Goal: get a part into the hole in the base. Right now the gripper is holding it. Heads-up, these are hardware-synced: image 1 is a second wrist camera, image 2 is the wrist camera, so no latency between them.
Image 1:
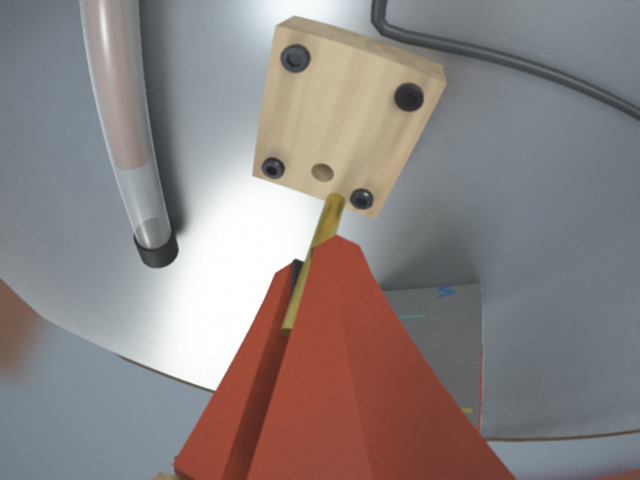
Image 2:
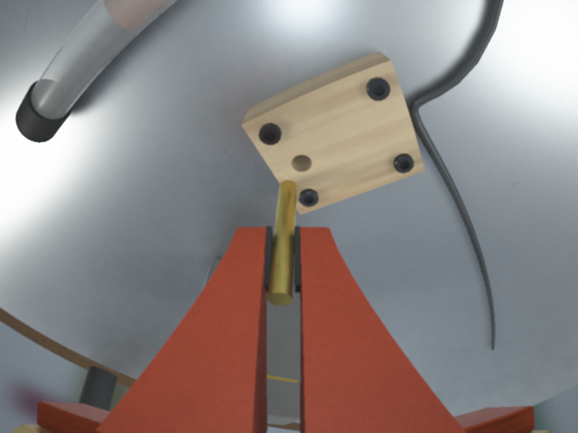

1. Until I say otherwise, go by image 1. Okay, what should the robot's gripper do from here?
Move the part 5.4 mm left and 6.9 mm closer to the camera. Then slide it straight in.
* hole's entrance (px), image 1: [322, 172]
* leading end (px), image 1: [335, 200]
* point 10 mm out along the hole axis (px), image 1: [311, 199]
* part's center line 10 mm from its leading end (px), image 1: [327, 228]
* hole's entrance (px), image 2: [301, 163]
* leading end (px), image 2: [288, 187]
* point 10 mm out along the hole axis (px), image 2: [301, 184]
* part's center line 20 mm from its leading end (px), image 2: [284, 236]
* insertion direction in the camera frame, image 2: [0.04, -0.68, 0.73]
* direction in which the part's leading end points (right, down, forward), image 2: [0.04, -0.68, 0.73]
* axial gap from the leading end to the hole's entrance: 0.2 mm
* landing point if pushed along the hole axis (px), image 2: [288, 186]
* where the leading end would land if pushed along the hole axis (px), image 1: [336, 200]
